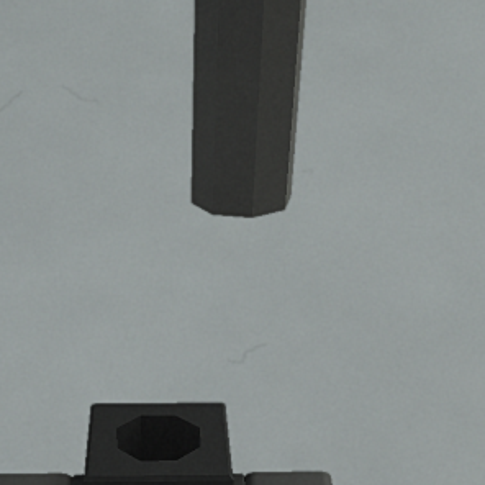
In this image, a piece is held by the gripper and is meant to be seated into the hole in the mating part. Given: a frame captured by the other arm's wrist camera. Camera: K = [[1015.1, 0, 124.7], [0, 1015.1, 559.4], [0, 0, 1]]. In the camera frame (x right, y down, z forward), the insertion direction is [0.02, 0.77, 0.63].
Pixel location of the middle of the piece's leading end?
(241, 199)
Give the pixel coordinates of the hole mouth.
(158, 437)
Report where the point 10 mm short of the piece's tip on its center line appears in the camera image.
(247, 71)
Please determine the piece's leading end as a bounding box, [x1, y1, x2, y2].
[192, 183, 290, 217]
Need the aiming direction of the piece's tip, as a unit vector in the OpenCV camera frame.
[0.02, 0.78, 0.63]
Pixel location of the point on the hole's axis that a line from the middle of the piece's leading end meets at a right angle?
(157, 201)
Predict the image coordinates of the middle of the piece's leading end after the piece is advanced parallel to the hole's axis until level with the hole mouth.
(229, 435)
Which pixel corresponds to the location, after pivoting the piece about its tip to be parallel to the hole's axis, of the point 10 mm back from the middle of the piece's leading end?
(247, 71)
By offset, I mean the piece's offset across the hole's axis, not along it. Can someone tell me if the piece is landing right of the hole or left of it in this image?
It's landing right of it.
